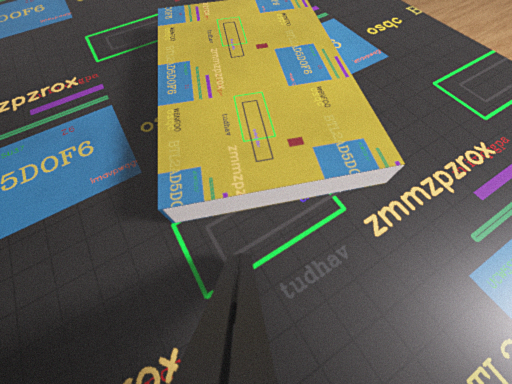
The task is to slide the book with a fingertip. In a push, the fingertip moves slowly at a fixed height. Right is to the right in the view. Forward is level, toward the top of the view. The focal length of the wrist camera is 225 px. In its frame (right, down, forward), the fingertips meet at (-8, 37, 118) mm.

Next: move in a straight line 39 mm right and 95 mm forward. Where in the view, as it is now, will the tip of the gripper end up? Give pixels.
(299, 124)

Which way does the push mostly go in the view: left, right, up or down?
up

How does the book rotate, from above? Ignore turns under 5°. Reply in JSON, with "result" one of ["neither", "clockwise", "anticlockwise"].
{"result": "anticlockwise"}
